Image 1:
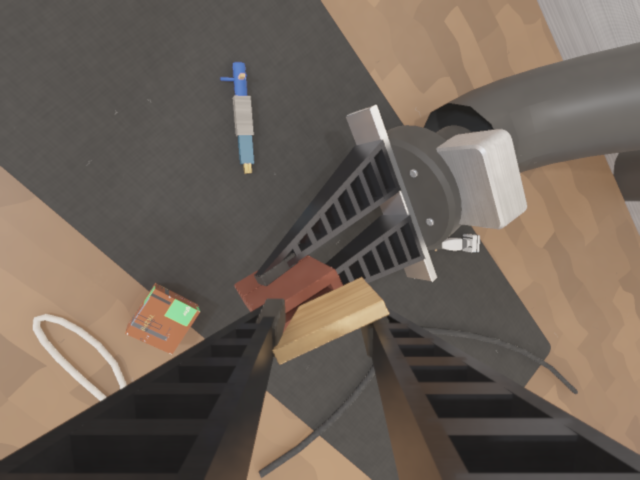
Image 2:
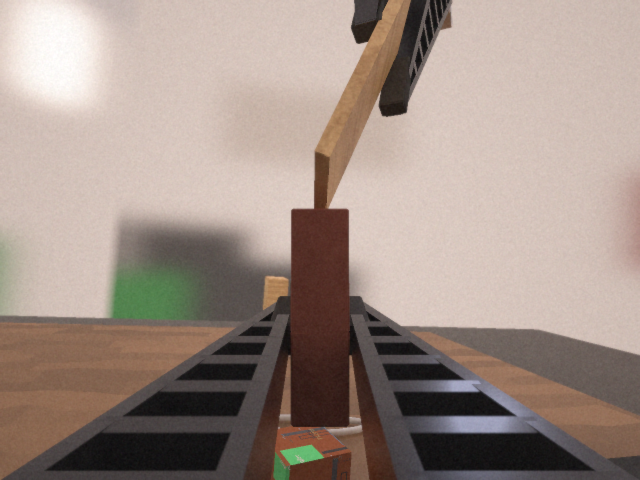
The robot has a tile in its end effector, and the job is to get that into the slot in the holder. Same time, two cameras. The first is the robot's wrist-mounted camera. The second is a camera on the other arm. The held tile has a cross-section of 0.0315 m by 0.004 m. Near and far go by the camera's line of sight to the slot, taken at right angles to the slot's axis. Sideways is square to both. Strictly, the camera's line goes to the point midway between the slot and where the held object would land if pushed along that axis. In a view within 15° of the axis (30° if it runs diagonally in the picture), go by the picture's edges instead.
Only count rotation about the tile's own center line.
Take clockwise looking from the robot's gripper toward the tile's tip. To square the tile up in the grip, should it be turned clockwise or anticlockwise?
Clockwise
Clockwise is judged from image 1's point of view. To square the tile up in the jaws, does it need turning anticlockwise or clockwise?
Clockwise
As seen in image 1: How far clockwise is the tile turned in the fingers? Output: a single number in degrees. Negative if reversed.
-25
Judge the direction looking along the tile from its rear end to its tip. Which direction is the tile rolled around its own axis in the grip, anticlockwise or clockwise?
Anticlockwise
